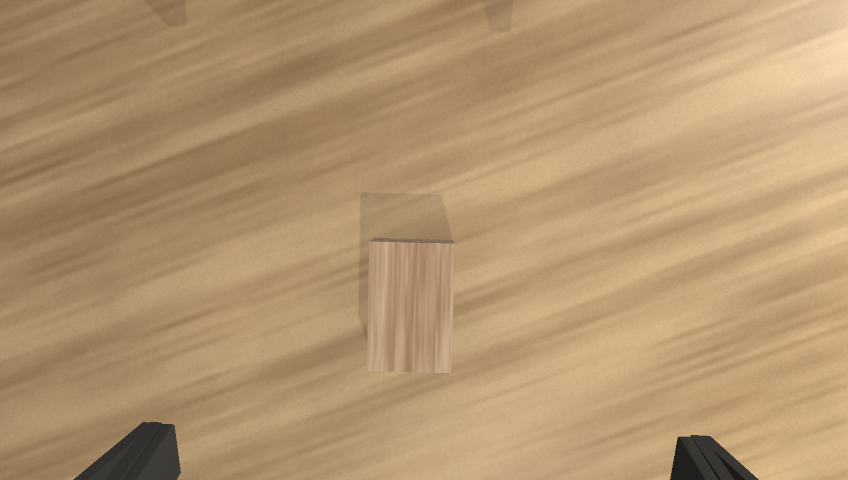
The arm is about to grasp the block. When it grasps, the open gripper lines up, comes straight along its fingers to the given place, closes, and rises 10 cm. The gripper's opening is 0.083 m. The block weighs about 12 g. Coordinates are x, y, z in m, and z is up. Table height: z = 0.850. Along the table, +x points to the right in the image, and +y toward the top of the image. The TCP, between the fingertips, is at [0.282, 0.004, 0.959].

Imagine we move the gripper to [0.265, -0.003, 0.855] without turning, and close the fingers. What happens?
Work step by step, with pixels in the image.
Open fingertips: [254, 342] and [500, 348]
Their height above the table: 0.005 m
Way in: clear.
The fingers overlap it by 0.014 m from their tips.
Width at the pads: 0.027 m
Once gripped, the pads press on it about 5° from head-on.
Weight: about 12 g
Center of mass: [411, 303]
The pads can hold that.
Answer: It's held firmly, and lifts cleanly.
